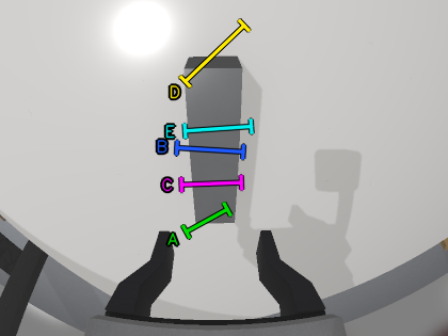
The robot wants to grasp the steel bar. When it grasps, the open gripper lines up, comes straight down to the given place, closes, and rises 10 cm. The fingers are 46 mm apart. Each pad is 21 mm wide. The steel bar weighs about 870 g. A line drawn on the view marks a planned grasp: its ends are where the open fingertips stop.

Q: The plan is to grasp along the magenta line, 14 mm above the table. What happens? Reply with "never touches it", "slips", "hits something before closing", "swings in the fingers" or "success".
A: swings in the fingers
